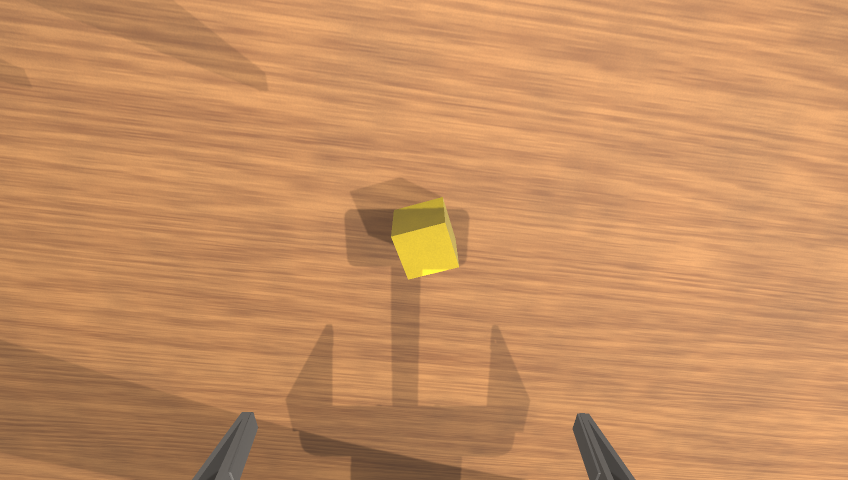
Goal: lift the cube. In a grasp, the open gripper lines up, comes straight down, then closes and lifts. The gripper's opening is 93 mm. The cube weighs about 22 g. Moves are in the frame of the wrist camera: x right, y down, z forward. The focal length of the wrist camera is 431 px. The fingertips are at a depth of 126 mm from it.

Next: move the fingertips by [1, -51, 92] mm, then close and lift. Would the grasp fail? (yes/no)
yes

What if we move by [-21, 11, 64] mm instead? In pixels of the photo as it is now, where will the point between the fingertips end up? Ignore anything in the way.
[370, 385]
